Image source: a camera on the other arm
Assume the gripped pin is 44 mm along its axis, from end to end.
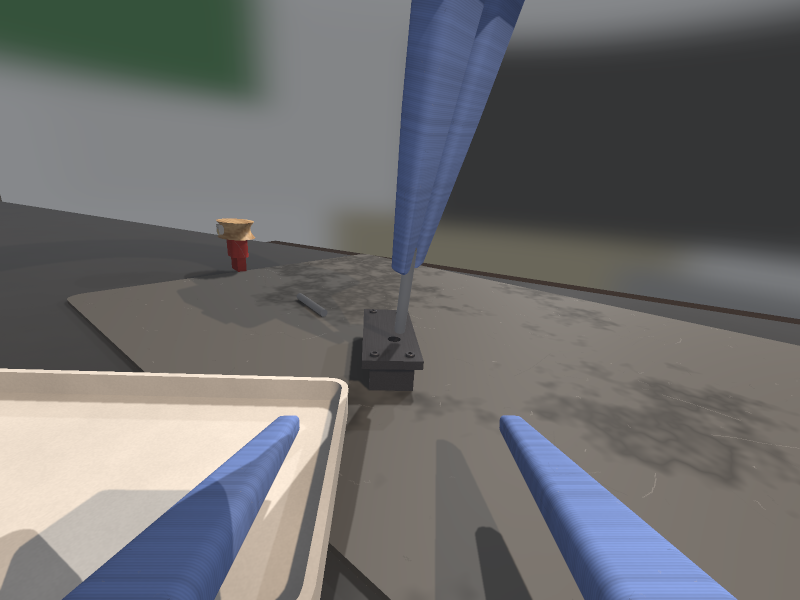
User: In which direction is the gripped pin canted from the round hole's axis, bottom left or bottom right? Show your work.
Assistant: Bottom at (399, 330)
30 mm back along its center line: (406, 277)
If it were straight, that would be at (403, 269)
The difference has a component of 3.9 px right
At about 2.24 px/mm, that's 3.9 / 2.24 = 1.7 mm
Its back end leans asin(1.7 / 30) = 3° that way, so its bottom points left
Final answer: Left
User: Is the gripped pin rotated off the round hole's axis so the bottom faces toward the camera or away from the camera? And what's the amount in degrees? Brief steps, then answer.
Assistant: If it were straight, the gripped pin would be seen about 68° from end-on
It's seen about 50° from end-on
Its back end leans 68 - 50 = 18° toward the camera, so its bottom points away from the camera
Final answer: Away, 18°
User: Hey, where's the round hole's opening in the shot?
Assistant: (394, 339)
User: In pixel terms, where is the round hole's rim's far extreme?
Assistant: (394, 336)
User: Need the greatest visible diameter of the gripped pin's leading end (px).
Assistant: 11 px
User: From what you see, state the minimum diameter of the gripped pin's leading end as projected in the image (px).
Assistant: 7 px
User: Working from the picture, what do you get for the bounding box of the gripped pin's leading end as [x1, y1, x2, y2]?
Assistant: [394, 326, 404, 333]
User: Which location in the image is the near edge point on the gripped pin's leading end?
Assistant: (399, 333)
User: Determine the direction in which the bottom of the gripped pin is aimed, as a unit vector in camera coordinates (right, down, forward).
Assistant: [-0.11, 0.79, 0.60]
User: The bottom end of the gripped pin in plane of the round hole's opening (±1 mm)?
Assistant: No
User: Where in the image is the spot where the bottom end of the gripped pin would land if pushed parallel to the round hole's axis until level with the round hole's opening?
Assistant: (398, 341)
